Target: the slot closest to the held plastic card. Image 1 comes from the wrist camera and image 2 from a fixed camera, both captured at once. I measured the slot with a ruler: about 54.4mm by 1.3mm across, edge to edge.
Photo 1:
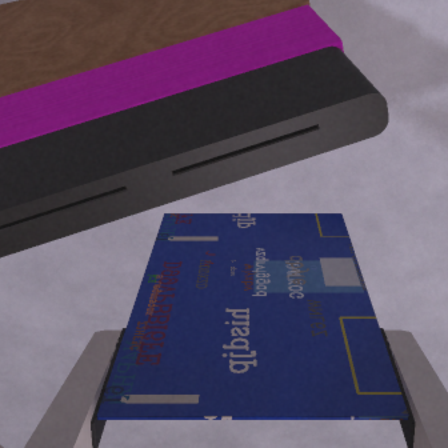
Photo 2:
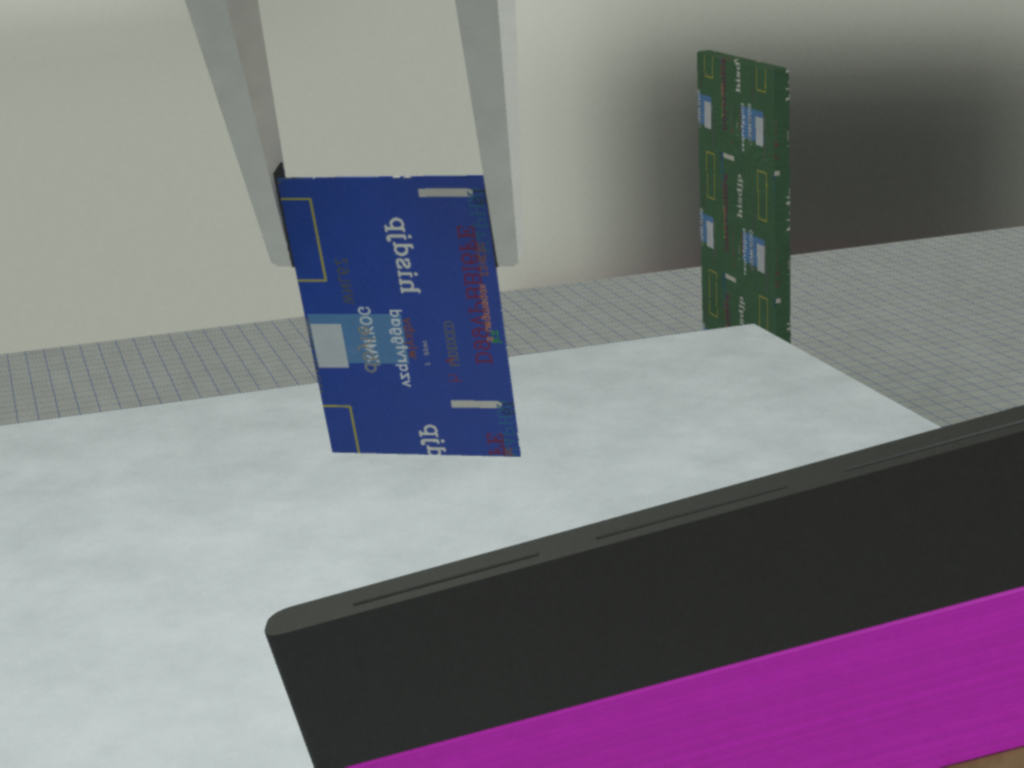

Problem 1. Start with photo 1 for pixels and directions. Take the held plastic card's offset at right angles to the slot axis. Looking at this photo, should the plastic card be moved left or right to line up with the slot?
It should be moved right.
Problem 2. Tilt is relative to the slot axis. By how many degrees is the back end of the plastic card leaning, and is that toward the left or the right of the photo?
8°, toward the left.
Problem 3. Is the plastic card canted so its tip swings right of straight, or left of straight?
Right
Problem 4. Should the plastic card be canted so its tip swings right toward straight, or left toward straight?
Left
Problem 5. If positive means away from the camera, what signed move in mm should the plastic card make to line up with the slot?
+2.9 mm
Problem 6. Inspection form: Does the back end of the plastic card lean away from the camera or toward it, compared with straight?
The back end leans 17° toward the camera.
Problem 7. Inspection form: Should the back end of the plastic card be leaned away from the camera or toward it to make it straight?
The back end should be leaned 17° away from the camera.
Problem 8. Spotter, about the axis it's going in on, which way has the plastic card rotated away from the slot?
Clockwise
